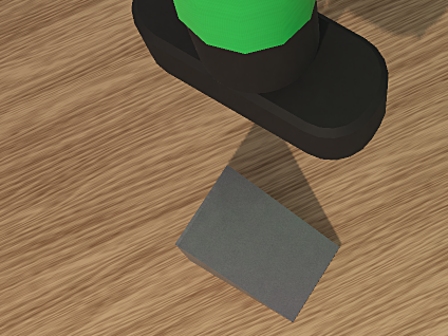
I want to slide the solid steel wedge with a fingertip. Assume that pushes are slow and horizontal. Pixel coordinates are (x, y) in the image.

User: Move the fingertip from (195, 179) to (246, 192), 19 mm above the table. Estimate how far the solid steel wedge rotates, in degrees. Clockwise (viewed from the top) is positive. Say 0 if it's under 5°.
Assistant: 25

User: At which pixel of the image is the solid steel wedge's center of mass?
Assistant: (247, 239)

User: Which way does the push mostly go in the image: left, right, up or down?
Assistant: right
